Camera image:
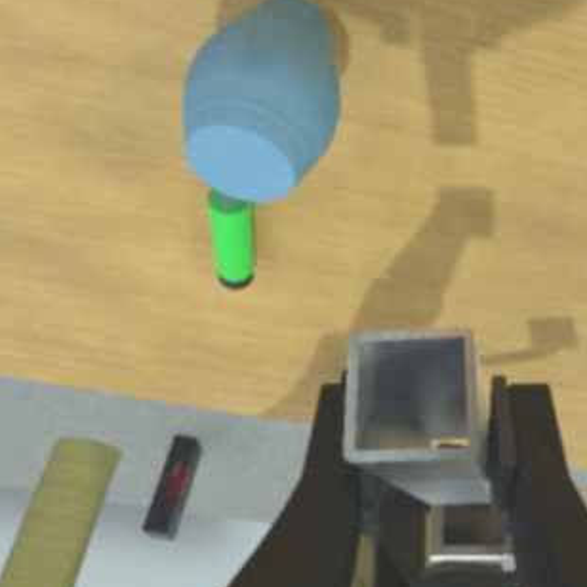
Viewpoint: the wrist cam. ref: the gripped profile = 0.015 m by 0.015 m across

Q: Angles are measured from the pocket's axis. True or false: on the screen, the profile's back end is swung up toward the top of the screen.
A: False

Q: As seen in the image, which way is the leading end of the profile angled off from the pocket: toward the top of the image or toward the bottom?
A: top

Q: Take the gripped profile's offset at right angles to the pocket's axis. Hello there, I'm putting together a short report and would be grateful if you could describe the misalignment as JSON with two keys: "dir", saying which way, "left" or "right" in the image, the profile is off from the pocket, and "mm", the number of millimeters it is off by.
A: {"dir": "left", "mm": 3.0}

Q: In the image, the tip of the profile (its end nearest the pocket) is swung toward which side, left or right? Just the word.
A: right

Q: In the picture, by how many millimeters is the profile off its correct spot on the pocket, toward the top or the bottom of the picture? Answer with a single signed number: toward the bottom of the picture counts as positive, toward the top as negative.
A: -4.3 mm

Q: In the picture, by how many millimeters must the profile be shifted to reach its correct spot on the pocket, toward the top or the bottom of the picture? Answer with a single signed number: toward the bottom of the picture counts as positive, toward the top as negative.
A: +4.3 mm
